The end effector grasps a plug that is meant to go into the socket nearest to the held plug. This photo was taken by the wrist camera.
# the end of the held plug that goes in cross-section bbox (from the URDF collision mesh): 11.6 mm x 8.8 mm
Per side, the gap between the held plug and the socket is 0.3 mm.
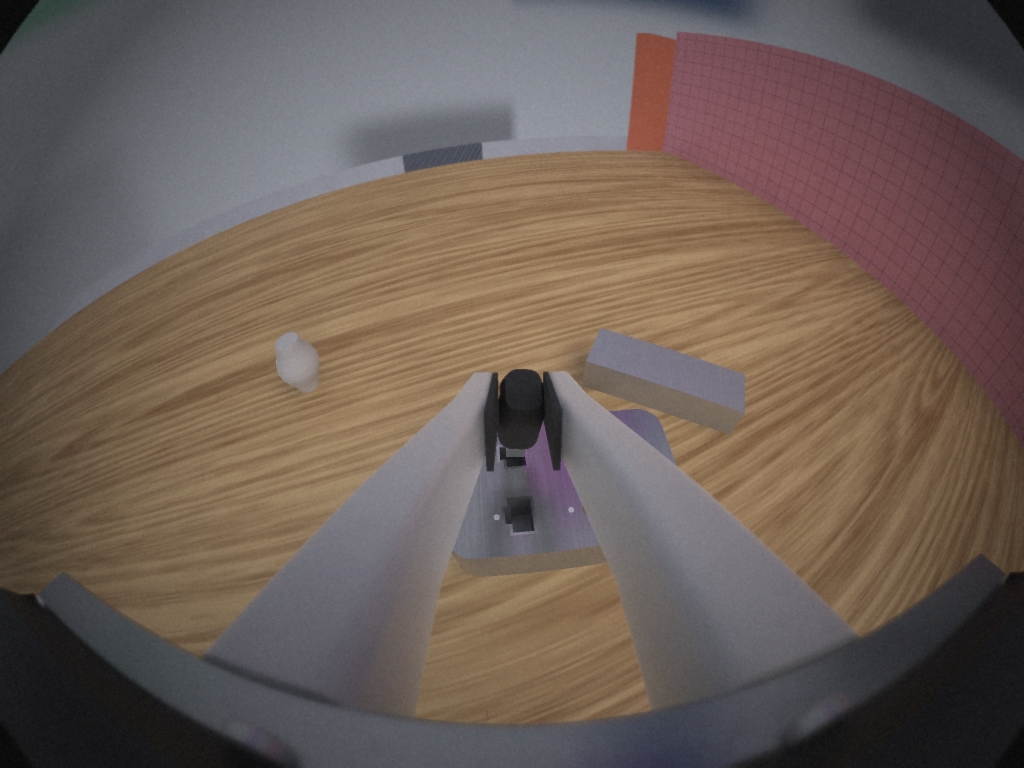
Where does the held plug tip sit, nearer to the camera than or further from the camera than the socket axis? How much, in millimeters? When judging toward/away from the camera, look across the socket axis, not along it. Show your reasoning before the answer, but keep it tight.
Leading end at [515, 442], socket at [515, 452]
Gap along the axis ≈ 5.2 mm
Pushed straight in, it lands at [515, 449]
Its miss has a component of 2.7 px further from the camera
Scale that way ≈ 2.27 px/mm
Offset = 2.7 / 2.27 = 1.2 mm
Final answer: Further, 1.2 mm

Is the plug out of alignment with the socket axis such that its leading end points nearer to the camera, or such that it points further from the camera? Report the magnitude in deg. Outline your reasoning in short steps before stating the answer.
If it were straight, the plug would be seen about 33° from end-on
It's seen about 21° from end-on
Its top leans 33 - 21 = 12° nearer to the camera, so its leading end points further from the camera
Final answer: Further, 12 deg

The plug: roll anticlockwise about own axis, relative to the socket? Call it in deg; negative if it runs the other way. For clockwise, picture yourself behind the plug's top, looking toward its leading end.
-5

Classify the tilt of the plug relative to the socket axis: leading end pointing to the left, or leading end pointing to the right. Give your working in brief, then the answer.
Leading end at [515, 442]
30 mm back along its center line: [521, 405]
If it were straight, that would be at [514, 387]
The difference has a component of 6.5 px to the right
At about 3.37 px/mm, that's 6.5 / 3.37 = 1.9 mm
Its top leans asin(1.9 / 30) = 4° that way, so its leading end points to the left
Final answer: Left
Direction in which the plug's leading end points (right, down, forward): [-0.05, 0.49, 0.87]
